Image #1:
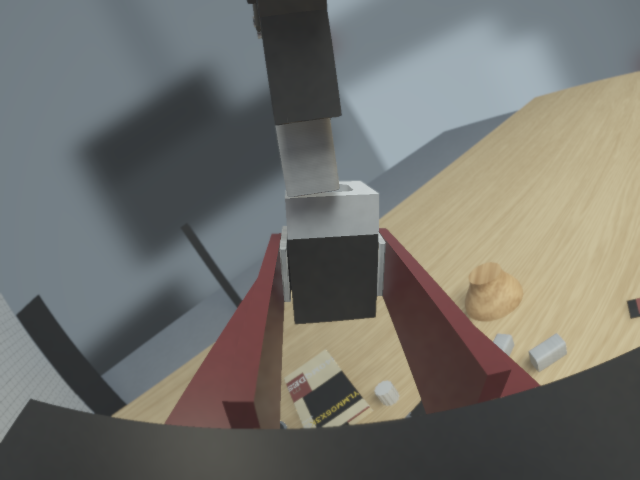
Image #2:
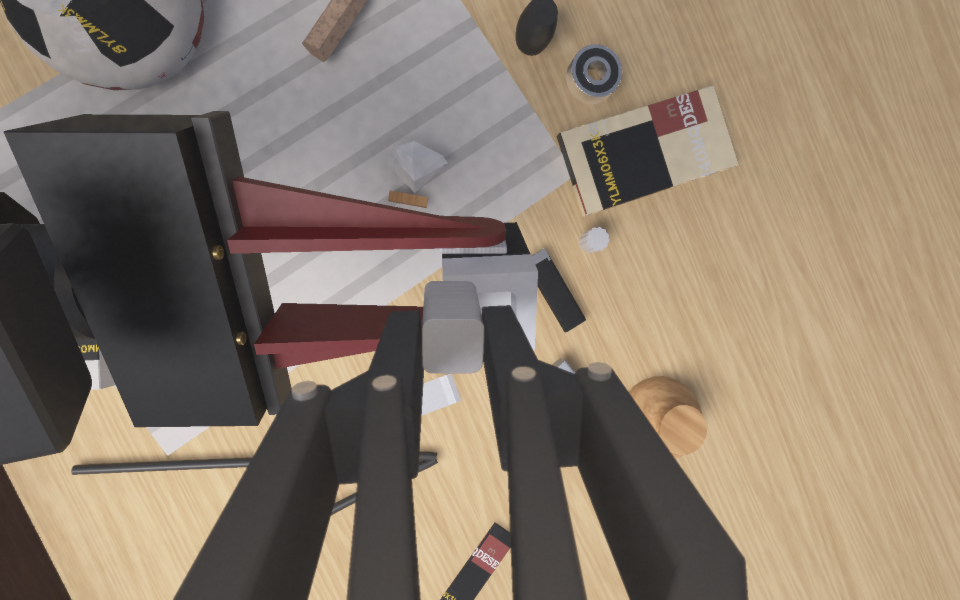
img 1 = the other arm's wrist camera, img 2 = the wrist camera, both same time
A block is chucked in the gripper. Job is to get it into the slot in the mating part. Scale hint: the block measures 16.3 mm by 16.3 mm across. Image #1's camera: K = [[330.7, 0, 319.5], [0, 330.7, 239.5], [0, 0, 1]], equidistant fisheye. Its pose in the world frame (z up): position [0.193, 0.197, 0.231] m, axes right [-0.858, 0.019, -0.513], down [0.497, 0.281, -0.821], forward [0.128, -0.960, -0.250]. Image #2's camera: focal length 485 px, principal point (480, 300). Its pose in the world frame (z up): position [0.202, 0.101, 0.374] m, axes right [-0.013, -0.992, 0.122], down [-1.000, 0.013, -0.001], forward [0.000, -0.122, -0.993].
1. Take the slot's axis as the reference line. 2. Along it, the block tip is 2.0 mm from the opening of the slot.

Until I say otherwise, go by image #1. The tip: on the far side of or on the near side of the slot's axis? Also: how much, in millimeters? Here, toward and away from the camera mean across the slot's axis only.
Near side, 13.7 mm
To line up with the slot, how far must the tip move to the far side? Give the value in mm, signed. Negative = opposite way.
13.7
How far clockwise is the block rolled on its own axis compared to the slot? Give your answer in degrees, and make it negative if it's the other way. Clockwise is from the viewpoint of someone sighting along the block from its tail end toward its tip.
4
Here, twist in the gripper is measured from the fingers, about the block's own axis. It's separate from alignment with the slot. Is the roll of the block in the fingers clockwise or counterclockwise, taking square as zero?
Clockwise
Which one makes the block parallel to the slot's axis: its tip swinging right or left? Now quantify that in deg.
Left, 6°
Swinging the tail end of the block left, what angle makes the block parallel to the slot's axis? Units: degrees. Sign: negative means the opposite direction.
-6
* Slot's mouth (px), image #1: (327, 188)
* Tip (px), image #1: (313, 189)
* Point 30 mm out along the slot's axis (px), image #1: (324, 105)
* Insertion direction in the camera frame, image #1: [0.04, 0.95, 0.31]
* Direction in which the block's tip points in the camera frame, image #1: [0.14, 0.94, 0.31]
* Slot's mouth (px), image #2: (490, 315)
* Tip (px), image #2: (450, 304)
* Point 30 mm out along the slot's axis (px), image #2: (501, 369)
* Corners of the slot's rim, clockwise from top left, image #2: (464, 293), (516, 291), (515, 335), (466, 338)
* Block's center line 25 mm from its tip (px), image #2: (452, 340)
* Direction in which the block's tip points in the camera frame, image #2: [-0.08, -0.38, 0.92]
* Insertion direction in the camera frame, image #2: [-0.08, -0.48, 0.87]
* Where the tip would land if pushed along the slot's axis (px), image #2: (449, 301)
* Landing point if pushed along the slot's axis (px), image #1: (313, 195)
